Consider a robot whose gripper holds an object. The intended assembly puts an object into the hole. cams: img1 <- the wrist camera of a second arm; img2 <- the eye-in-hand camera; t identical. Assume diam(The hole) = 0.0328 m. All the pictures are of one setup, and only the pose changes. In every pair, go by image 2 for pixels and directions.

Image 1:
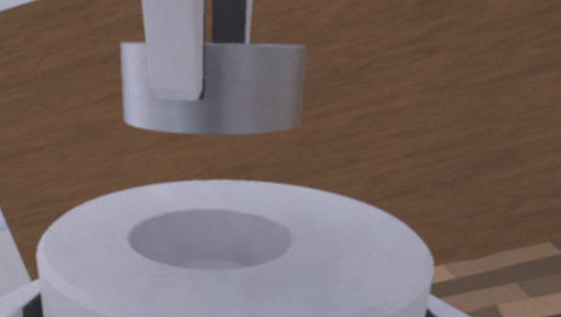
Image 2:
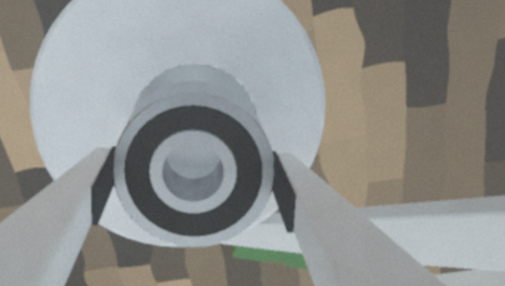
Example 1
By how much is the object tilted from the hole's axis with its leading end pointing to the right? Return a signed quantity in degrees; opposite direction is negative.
0

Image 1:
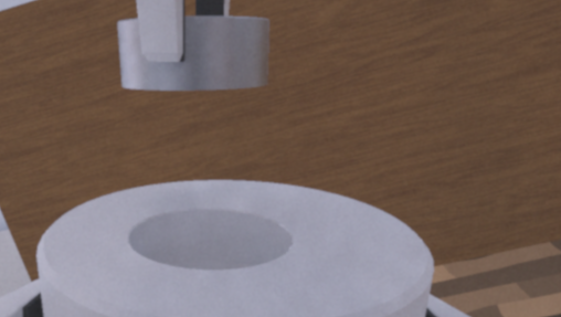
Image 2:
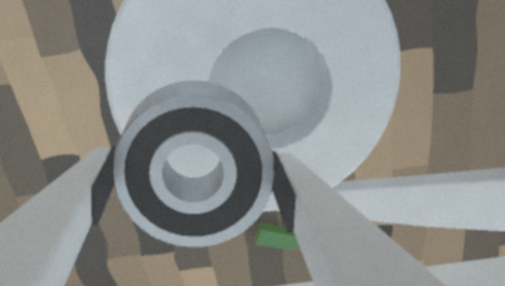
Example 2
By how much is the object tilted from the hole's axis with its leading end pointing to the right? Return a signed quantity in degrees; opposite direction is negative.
0
